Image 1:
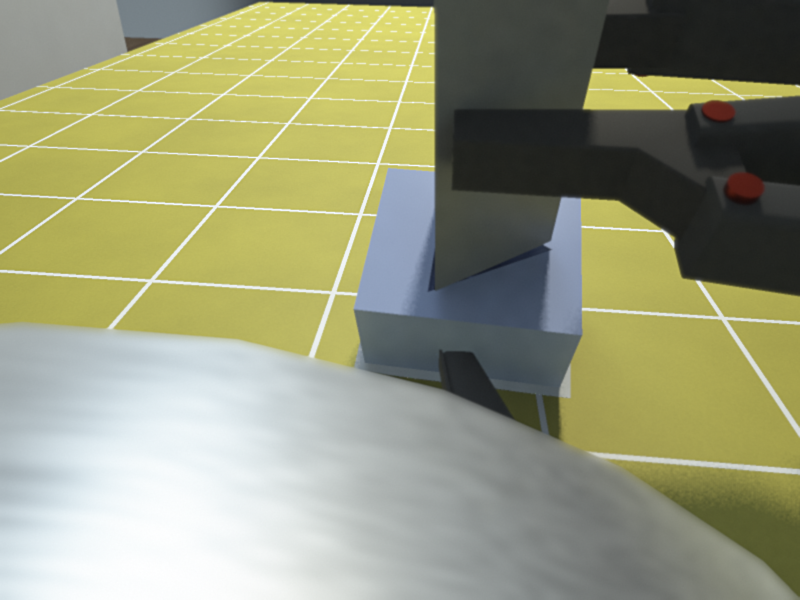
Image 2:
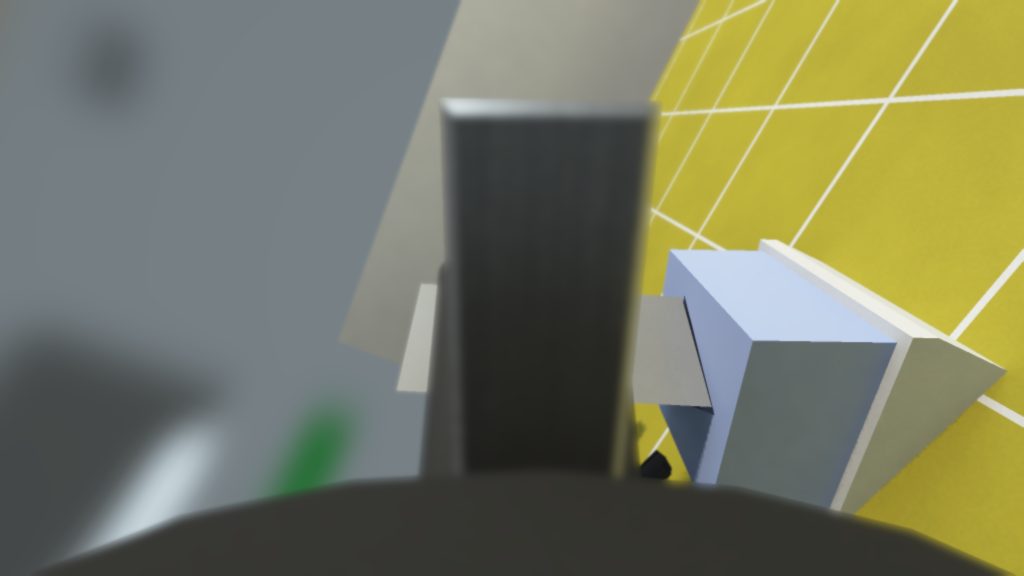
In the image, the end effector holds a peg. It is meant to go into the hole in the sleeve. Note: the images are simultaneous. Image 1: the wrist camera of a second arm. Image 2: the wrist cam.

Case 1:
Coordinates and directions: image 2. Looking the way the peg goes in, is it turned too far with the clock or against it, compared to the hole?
Against it
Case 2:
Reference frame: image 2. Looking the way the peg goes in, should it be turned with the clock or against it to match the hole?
With it
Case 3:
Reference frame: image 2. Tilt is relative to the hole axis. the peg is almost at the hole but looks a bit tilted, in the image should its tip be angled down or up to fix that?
its tip should be angled up.
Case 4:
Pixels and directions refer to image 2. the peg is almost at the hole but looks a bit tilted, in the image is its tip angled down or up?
its tip is angled down.
